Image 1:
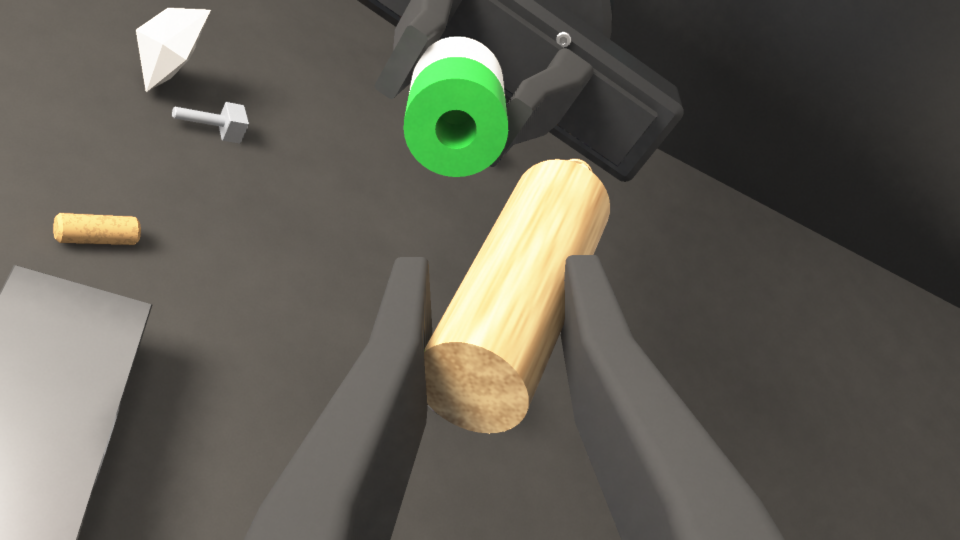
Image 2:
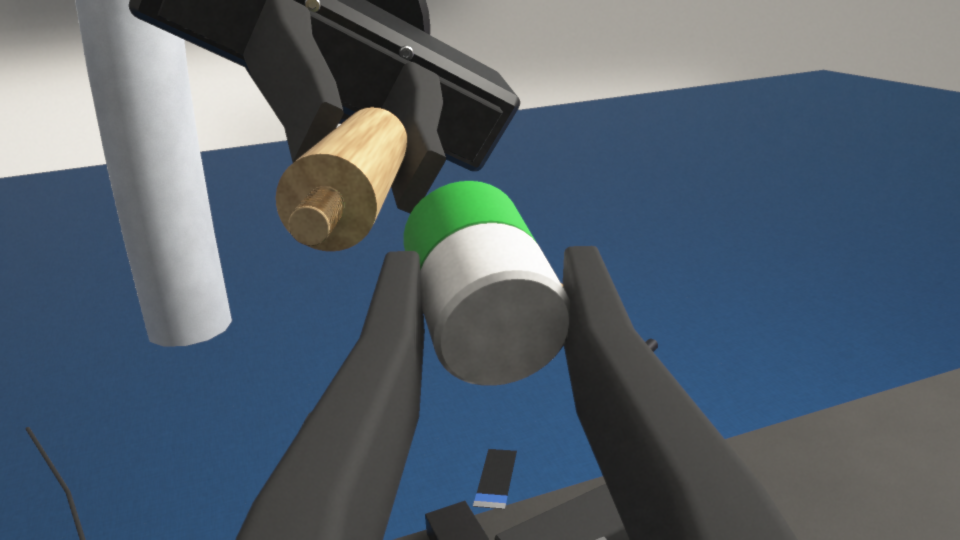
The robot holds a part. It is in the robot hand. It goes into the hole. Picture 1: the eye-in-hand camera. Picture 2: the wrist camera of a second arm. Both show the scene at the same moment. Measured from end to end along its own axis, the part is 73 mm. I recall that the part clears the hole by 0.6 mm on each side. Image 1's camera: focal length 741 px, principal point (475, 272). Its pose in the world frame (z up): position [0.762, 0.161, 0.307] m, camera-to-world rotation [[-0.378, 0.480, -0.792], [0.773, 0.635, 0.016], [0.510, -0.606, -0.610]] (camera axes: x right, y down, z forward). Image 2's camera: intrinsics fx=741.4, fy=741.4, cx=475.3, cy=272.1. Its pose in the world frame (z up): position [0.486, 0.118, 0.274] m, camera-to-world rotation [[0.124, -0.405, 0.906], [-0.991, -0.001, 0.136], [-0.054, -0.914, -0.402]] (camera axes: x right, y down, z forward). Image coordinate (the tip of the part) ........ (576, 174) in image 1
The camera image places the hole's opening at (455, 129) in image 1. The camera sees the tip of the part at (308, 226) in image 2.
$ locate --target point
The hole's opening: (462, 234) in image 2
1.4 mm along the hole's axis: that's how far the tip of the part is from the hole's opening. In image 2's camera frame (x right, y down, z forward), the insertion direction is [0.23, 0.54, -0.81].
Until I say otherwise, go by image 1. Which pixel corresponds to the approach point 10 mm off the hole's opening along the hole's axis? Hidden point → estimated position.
(455, 148)
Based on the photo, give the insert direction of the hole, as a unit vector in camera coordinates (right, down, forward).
[-0.01, -0.55, 0.83]
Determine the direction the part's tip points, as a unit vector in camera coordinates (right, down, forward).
[0.32, -0.55, 0.77]
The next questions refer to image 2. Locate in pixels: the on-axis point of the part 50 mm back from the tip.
(359, 161)
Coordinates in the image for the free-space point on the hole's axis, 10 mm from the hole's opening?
(451, 210)
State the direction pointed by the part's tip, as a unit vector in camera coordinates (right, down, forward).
[-0.04, 0.38, -0.92]
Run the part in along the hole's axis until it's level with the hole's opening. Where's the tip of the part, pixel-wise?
(309, 230)
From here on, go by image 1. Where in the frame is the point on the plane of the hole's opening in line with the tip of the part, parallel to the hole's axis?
(575, 171)
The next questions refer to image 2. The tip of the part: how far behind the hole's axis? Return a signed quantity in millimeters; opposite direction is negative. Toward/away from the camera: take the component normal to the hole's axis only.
-10
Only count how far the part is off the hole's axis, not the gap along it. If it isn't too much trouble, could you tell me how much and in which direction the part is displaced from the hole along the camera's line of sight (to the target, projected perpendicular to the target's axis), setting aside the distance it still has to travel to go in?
10 mm toward the camera
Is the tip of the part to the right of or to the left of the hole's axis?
left
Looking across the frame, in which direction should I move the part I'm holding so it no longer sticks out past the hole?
To the right.
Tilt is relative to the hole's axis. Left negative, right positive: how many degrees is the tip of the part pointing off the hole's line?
-13°
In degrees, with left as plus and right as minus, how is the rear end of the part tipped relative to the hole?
-13°
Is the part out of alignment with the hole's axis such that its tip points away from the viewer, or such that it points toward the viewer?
toward
